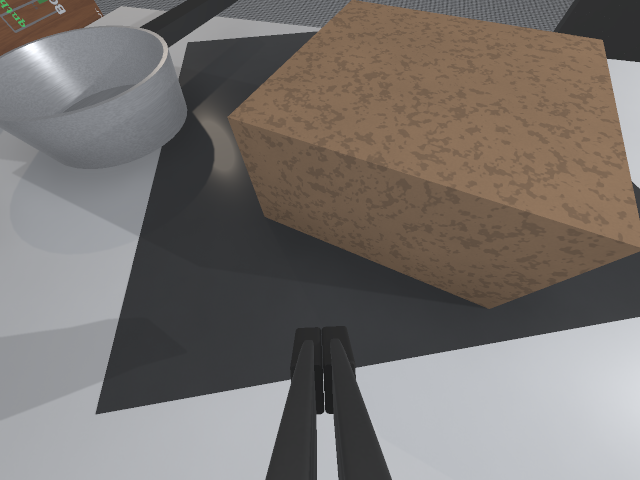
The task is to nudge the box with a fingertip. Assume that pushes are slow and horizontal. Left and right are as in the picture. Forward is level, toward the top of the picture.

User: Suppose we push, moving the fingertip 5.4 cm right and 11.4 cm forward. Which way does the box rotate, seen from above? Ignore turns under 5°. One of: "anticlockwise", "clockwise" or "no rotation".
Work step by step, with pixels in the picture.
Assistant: The push goes from (322, 347) to (409, 143).
In the picture, it goes mostly up.
The center of mass is at (413, 138). Projected to the push's height, it's at (415, 134).
The push's line passes through the center of mass.
Pushing up, through the center of mass, slides it with almost no turn.
Answer: no rotation

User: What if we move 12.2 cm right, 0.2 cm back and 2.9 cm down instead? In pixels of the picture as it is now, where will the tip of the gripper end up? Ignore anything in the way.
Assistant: (576, 357)

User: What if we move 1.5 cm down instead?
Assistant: (322, 351)
